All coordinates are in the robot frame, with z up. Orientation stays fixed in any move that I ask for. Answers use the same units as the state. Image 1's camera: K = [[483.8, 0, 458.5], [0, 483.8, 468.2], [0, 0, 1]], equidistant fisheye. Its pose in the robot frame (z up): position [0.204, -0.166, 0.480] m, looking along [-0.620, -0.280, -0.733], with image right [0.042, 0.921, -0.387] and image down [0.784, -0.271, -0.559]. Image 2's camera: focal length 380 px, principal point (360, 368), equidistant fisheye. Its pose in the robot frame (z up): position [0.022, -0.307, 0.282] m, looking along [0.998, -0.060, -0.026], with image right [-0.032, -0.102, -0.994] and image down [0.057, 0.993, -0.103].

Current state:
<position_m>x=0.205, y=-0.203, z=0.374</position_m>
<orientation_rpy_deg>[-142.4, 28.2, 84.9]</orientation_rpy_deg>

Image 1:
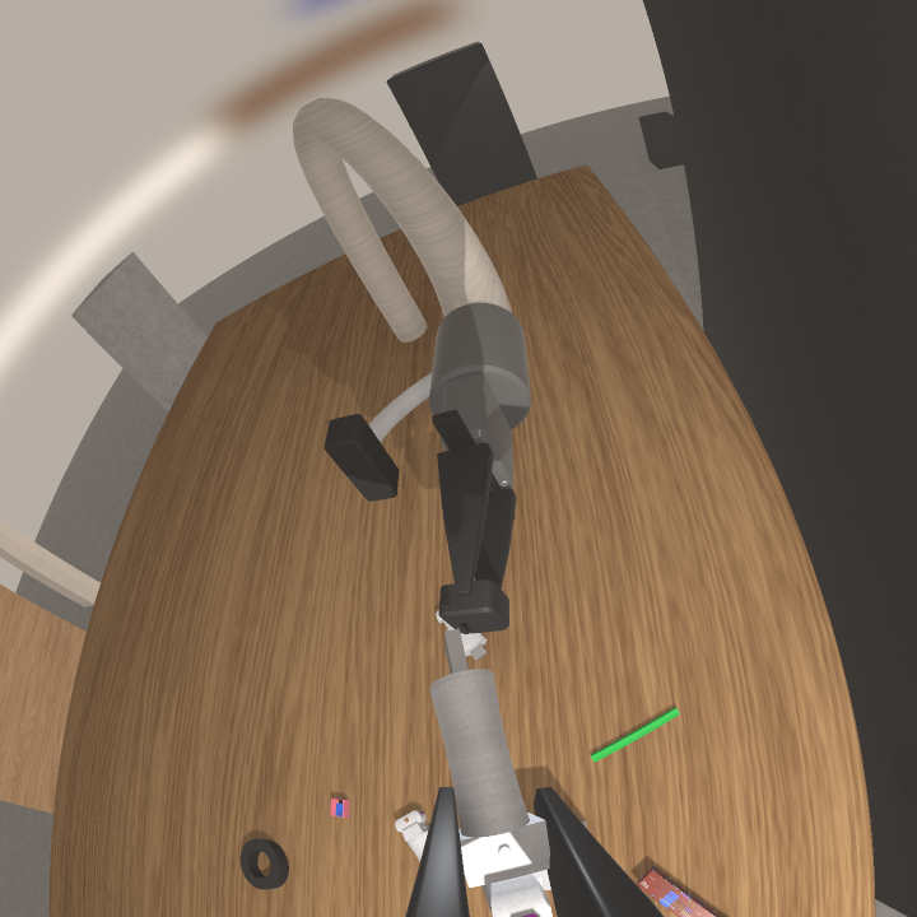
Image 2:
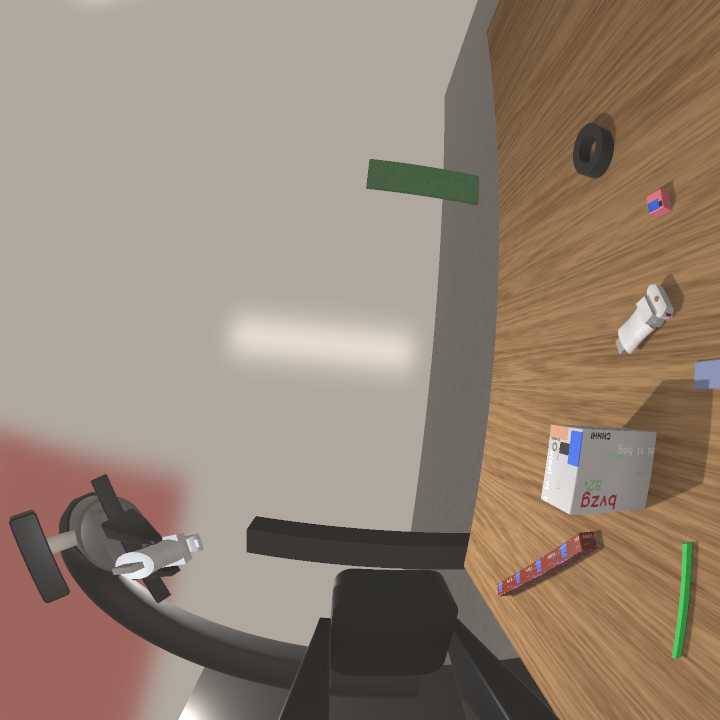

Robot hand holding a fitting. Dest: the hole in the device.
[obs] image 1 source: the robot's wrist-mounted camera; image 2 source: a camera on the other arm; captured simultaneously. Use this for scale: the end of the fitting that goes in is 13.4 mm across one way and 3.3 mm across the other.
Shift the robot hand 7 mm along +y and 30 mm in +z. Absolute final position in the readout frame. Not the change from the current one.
x=0.205, y=-0.196, z=0.404
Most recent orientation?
[-142.4, 28.2, 84.9]
